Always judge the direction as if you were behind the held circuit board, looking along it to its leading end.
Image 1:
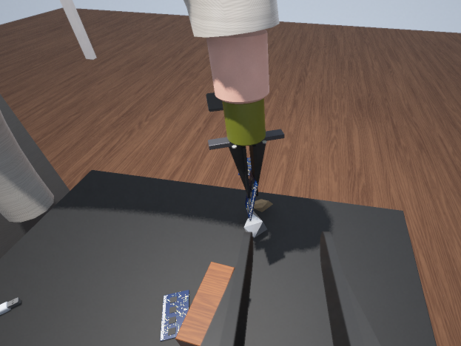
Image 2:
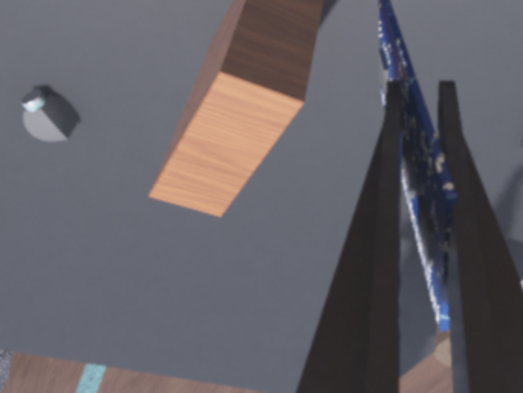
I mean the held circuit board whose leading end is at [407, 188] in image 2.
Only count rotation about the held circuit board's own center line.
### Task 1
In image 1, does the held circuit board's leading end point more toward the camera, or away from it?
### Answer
toward
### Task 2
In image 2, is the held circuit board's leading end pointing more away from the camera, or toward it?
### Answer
away
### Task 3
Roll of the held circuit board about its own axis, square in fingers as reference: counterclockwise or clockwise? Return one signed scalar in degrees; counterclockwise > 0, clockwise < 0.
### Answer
12.3
